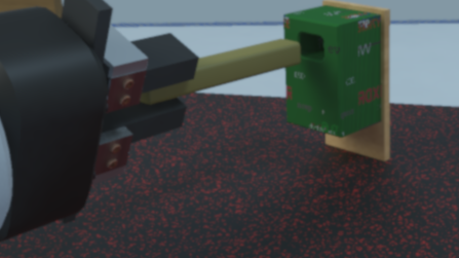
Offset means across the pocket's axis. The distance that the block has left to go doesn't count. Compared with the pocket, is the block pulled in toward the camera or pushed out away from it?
Pushed out

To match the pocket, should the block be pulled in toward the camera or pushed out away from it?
Pulled in

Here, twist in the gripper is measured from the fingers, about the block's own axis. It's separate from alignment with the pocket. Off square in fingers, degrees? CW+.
-24°

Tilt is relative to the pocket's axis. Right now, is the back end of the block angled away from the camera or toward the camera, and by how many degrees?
Away from the camera, 2 degrees
